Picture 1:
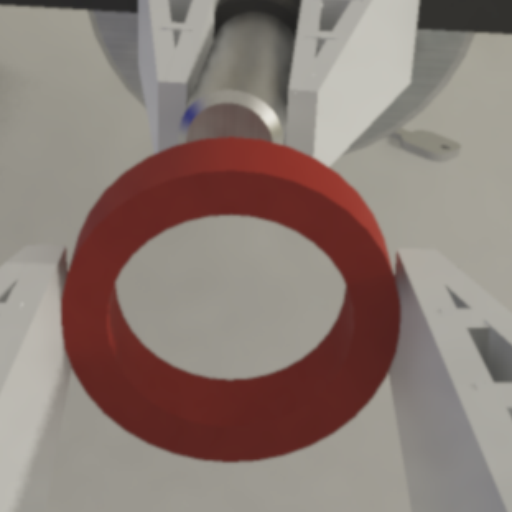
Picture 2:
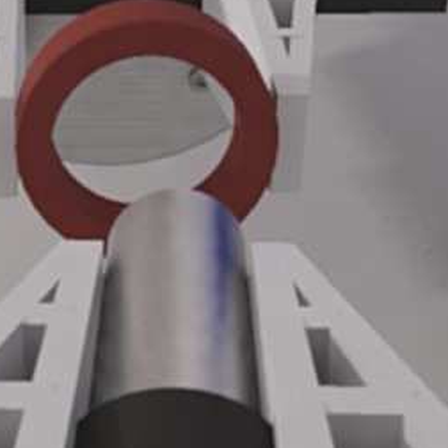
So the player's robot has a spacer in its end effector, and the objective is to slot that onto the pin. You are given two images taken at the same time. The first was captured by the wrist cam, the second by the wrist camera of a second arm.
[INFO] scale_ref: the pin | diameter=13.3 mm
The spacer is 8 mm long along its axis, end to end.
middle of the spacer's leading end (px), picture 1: (230, 283)
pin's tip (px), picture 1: (229, 143)
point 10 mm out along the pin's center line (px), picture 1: (219, 177)
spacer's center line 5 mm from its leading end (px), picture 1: (230, 308)
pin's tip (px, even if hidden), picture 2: (176, 245)
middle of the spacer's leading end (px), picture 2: (148, 147)
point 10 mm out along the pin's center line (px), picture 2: (177, 200)
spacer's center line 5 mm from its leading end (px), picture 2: (144, 131)
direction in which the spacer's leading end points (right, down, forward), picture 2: [0.08, 0.44, -0.89]
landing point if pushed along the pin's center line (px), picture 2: (140, 267)
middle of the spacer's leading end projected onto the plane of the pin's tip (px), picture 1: (257, 163)

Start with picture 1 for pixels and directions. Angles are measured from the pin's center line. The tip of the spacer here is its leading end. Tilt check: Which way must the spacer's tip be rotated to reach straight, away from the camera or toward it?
The tip must be rotated 2° toward the camera.

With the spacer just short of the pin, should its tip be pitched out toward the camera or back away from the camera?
Out toward the camera

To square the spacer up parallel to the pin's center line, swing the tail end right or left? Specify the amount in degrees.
left, 6°

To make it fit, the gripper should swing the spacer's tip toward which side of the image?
Right

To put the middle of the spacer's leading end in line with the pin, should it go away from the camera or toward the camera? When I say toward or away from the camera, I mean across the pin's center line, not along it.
toward

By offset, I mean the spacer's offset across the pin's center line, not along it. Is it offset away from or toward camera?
Away

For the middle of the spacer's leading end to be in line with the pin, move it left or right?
left

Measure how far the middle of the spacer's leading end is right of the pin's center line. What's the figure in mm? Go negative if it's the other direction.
4.0

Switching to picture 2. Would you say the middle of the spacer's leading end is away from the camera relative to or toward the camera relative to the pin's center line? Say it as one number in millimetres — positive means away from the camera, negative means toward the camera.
2.6

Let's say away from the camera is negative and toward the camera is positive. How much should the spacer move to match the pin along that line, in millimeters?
+2.6 mm
